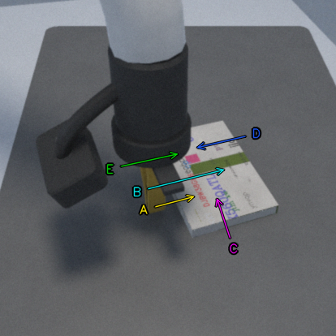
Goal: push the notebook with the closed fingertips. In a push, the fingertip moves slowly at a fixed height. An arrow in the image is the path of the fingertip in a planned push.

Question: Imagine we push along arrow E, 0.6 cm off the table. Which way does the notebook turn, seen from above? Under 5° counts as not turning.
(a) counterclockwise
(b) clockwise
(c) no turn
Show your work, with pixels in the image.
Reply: The push goes from (121, 166) to (177, 154).
In the image, it goes mostly right.
The center of mass is at (209, 173).
The push's line passes above the center of mass.
Pushing right, above the center of mass, turns it clockwise.
Answer: b
